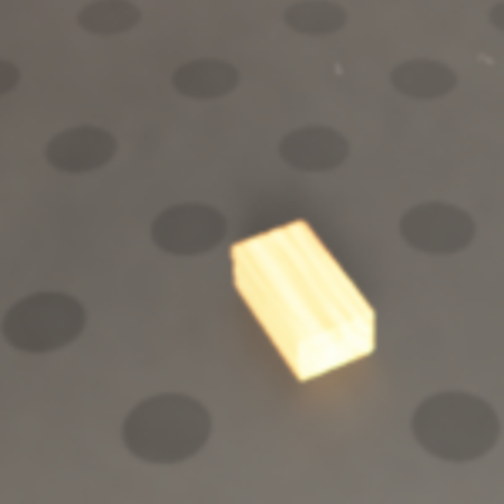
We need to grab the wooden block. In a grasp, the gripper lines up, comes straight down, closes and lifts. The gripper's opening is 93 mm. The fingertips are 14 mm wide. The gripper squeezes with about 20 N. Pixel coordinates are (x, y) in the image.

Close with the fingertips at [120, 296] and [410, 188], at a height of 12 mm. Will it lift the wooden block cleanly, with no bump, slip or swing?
Yes
